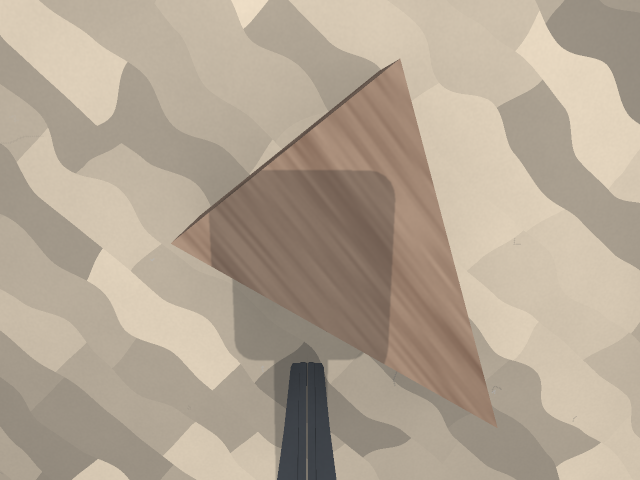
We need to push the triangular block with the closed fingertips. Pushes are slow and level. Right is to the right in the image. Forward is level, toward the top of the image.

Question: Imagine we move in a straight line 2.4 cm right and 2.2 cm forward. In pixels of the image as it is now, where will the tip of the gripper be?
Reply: (404, 286)

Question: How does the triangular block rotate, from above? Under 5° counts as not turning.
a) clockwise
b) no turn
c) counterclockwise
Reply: c

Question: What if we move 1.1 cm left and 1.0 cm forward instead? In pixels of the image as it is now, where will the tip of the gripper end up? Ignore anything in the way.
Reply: (263, 334)
